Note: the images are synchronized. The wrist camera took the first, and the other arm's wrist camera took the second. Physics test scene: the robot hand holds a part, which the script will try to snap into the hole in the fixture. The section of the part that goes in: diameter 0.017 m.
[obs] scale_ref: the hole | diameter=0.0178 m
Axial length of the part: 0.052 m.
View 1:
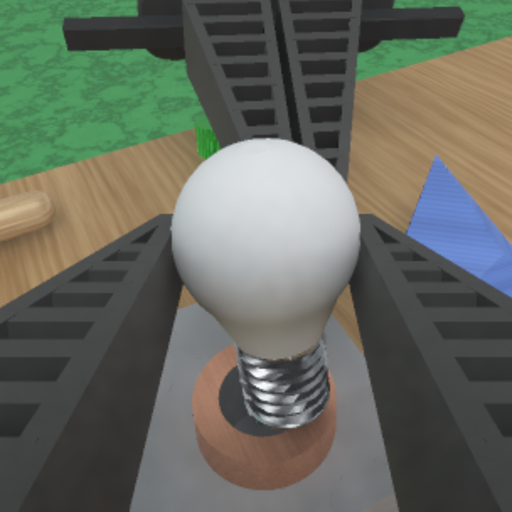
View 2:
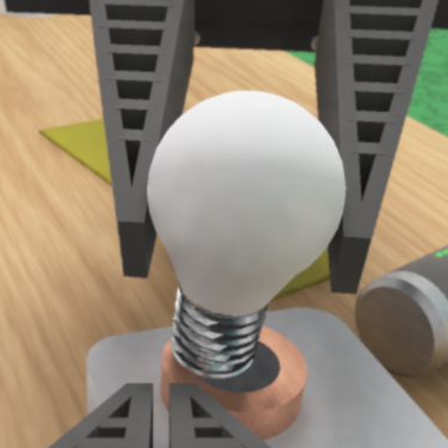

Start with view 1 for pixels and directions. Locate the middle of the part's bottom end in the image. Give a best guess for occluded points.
(287, 395)
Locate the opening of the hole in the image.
(264, 393)
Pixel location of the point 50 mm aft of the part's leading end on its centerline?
(256, 161)
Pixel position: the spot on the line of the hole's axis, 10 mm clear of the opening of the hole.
(261, 357)
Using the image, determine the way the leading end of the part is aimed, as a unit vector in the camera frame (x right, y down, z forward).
[0.11, 0.93, 0.36]
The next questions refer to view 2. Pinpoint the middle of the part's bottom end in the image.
(212, 350)
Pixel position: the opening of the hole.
(234, 361)
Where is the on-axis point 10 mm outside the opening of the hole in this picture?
(239, 319)
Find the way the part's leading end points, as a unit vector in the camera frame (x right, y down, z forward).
[-0.11, 0.79, 0.61]
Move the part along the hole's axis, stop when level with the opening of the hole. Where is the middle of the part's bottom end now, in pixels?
(211, 354)
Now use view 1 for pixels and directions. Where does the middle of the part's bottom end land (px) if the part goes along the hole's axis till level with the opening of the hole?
(287, 399)
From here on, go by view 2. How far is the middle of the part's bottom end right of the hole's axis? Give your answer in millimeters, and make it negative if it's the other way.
-4.6
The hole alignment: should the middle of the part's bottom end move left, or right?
right
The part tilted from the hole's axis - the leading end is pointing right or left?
left
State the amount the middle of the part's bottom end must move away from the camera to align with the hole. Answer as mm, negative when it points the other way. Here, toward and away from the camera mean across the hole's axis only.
-1.2
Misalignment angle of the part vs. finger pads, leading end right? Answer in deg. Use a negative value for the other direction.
-6
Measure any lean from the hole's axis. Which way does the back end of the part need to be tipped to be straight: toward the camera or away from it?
The back end needs to be tipped away from the camera.
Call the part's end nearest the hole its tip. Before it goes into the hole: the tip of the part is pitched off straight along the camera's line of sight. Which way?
Away from the lens
